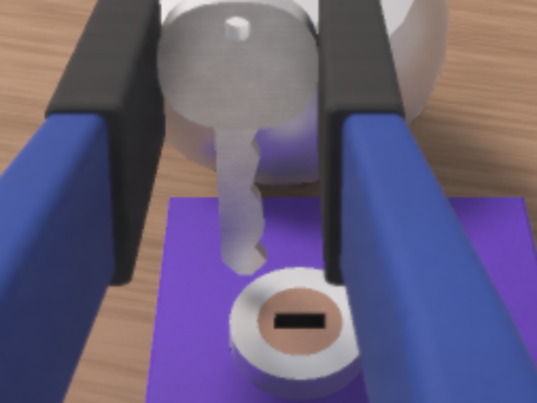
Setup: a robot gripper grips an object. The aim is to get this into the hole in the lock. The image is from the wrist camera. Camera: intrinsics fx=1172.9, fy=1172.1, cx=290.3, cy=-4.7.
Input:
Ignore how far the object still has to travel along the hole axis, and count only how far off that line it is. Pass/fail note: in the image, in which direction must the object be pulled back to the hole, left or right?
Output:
Right
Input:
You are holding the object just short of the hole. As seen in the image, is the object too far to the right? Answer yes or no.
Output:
No
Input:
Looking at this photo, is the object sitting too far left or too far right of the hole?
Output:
It's sitting too far left.
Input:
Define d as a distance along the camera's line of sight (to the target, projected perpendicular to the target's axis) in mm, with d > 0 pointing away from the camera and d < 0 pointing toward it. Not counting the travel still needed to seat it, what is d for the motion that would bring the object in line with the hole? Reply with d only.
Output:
-7.8
